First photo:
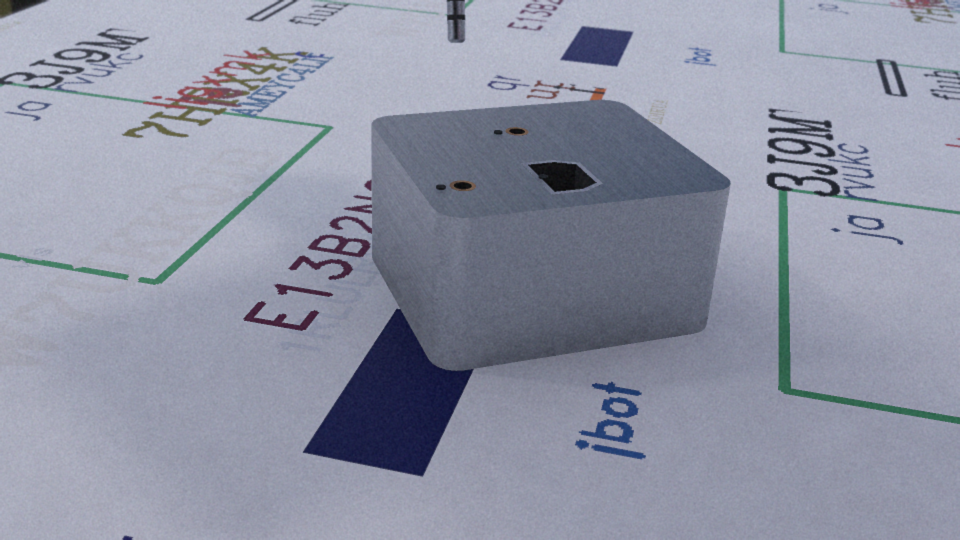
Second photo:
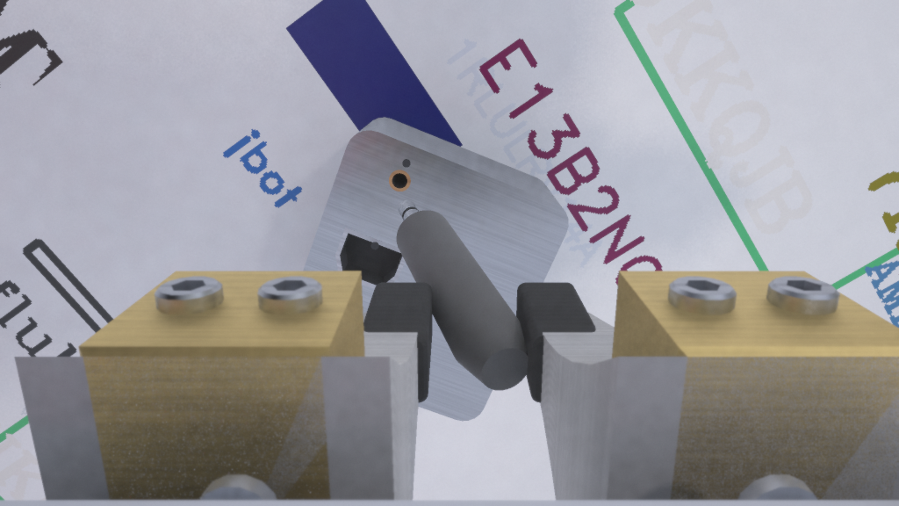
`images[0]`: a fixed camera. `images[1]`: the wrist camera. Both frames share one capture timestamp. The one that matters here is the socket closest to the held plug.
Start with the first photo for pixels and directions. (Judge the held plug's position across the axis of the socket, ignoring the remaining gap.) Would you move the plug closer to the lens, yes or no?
Yes
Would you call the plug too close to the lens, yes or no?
No
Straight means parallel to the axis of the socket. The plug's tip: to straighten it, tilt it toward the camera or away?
Away, by 20°.
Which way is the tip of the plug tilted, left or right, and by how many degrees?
Right, 4 degrees
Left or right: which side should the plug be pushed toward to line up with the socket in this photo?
right
